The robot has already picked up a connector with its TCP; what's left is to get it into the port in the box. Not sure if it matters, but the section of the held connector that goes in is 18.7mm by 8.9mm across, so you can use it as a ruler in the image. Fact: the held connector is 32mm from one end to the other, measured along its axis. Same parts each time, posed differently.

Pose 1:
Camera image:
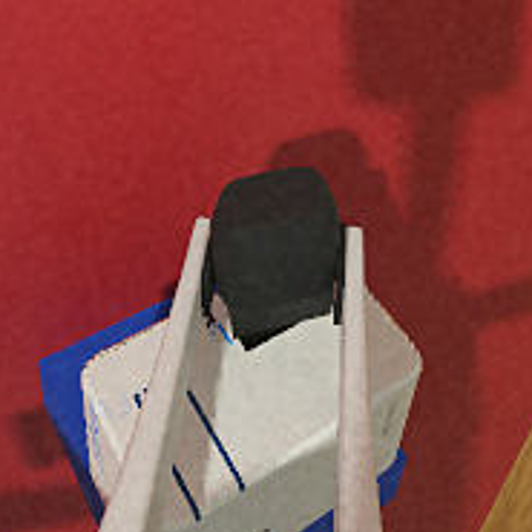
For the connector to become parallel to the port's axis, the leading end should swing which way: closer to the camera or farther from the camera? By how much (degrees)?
closer, 4 deg

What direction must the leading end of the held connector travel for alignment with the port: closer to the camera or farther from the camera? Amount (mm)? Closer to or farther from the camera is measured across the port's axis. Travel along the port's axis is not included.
farther, 0.1 mm

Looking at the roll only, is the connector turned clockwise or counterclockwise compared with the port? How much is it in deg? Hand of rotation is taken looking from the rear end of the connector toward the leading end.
clockwise, 19 deg

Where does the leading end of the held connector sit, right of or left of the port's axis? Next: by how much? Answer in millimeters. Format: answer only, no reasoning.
0.0 mm

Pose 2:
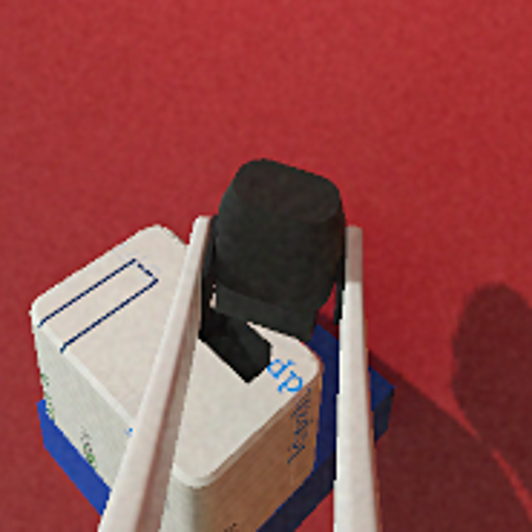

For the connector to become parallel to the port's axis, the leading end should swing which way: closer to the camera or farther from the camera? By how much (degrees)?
closer, 3 deg

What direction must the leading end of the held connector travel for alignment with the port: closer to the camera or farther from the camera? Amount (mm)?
farther, 3.0 mm

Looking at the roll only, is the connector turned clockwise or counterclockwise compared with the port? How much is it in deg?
counterclockwise, 26 deg

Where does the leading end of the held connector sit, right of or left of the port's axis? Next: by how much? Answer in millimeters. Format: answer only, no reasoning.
right, 6.8 mm

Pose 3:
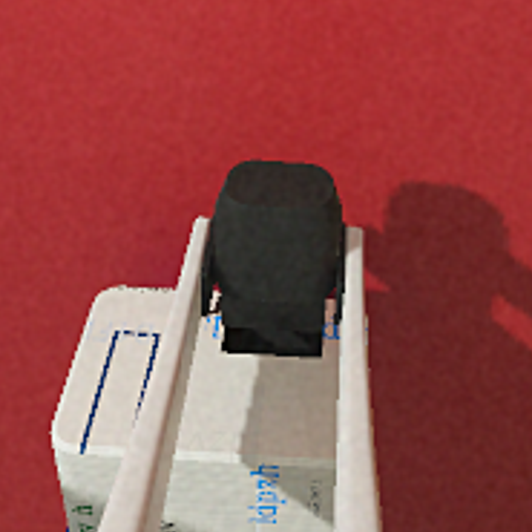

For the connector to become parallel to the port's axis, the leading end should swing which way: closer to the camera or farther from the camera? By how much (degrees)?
0 deg

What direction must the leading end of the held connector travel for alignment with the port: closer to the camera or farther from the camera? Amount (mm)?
0.0 mm

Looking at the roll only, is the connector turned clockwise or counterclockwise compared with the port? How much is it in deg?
0 deg

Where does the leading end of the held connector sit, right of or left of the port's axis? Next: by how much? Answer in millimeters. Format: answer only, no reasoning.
0.0 mm

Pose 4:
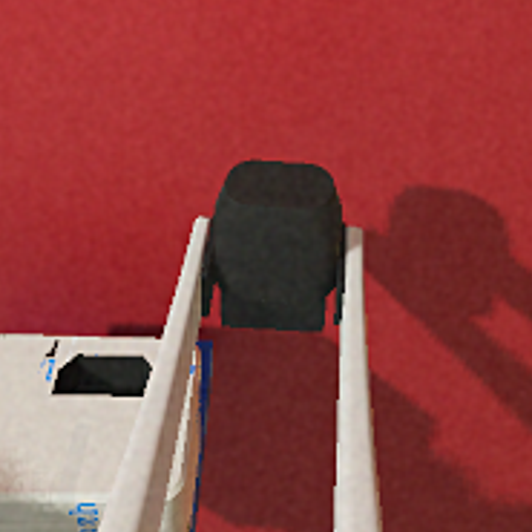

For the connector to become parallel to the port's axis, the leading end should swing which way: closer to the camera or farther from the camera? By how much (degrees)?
closer, 2 deg

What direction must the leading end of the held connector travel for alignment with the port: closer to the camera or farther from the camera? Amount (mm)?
farther, 6.1 mm

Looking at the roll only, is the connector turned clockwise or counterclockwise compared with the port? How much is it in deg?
clockwise, 3 deg

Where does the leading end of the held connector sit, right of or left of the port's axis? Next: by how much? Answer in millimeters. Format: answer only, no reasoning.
right, 31.7 mm
